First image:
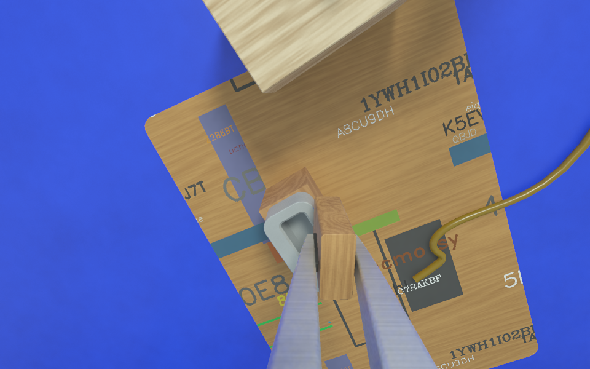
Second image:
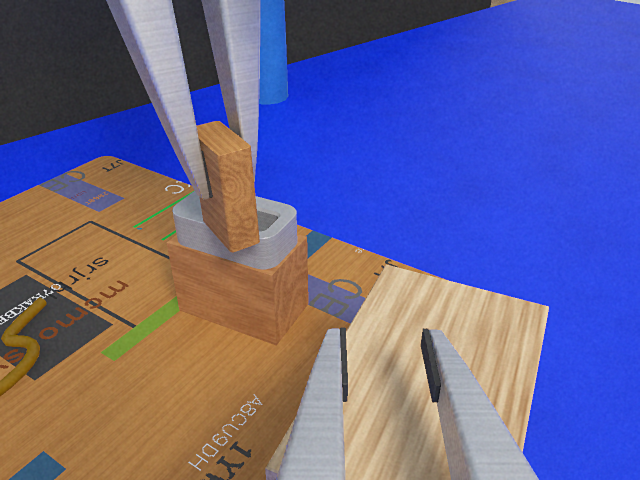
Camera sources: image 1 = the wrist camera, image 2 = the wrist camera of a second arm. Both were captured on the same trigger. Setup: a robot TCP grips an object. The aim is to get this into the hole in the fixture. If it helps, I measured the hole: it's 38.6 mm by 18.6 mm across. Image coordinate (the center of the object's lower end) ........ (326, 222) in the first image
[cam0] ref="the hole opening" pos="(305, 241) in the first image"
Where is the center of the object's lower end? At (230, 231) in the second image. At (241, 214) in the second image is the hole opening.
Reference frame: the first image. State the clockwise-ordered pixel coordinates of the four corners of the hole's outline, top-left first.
(279, 225), (303, 212), (331, 256), (308, 268)
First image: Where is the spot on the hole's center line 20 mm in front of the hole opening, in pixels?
(306, 256)
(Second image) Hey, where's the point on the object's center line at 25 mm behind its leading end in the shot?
(225, 190)
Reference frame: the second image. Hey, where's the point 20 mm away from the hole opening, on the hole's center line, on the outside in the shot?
(238, 182)
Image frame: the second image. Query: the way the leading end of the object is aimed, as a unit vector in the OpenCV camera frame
[0.02, 0.82, 0.57]
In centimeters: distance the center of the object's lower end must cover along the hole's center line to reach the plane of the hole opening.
0.16 cm
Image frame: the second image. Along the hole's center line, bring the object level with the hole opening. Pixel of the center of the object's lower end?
(231, 233)
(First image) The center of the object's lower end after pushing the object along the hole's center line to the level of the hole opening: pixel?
(326, 221)
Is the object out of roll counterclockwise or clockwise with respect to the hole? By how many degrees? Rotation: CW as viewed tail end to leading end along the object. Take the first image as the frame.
31 deg clockwise
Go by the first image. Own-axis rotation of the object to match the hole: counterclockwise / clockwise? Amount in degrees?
31 deg counterclockwise
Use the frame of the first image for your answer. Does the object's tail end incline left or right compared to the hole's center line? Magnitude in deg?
1 deg right
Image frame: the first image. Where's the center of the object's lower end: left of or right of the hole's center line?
Right
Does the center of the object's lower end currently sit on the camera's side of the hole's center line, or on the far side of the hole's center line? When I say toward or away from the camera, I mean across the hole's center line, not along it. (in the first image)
Camera's side
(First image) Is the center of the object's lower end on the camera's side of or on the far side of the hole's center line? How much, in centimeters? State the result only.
1.27 cm to the camera's side
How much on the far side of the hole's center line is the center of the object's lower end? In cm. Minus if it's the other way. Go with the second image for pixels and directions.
-1.86
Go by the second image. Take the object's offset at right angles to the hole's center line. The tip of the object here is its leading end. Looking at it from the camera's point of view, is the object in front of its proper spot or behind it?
front
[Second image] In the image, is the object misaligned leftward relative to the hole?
Yes
